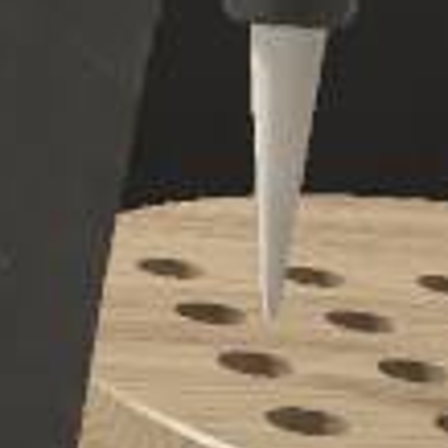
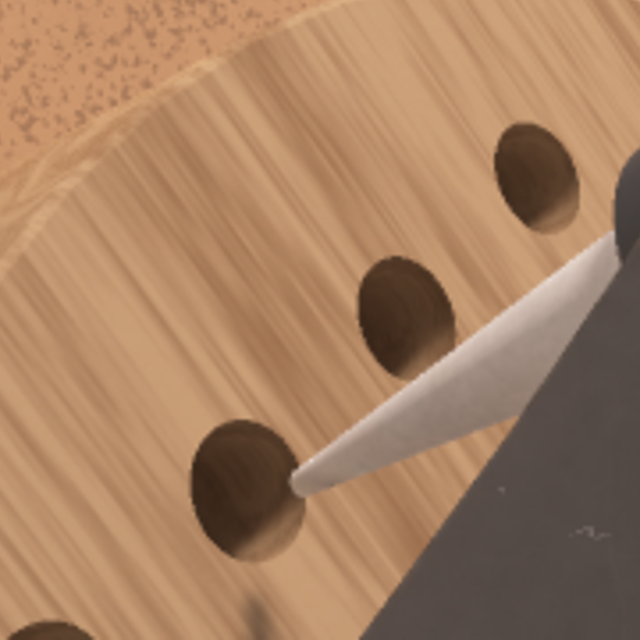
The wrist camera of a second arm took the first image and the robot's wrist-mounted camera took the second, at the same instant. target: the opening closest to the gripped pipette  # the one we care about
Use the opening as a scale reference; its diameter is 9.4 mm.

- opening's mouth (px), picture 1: (256,364)
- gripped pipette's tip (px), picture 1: (270,316)
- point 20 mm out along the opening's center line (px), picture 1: (281,199)
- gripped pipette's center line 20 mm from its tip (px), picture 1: (281,145)
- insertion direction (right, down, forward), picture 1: [-0.16, 0.97, 0.19]
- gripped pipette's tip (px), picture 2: (301,483)
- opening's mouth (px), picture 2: (249,490)
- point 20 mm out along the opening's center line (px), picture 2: (461,402)
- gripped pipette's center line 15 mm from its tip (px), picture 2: (463,393)
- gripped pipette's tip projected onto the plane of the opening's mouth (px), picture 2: (235,510)
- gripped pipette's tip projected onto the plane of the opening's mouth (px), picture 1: (262,369)

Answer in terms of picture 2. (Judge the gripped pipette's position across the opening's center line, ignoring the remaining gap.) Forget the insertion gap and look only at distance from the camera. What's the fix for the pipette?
Move it away from the camera.

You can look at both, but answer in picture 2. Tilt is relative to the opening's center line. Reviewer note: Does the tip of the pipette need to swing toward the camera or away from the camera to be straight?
The tip needs to swing 2° away from the camera.

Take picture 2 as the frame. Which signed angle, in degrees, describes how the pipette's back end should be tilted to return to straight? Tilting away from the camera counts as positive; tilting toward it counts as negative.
-2°

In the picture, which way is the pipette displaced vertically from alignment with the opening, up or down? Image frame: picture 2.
Down

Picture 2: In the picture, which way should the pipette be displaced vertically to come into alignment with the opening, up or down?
Up

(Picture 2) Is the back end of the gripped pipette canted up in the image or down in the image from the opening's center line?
up

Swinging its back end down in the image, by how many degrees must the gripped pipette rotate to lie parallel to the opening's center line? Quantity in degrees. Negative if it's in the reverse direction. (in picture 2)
5
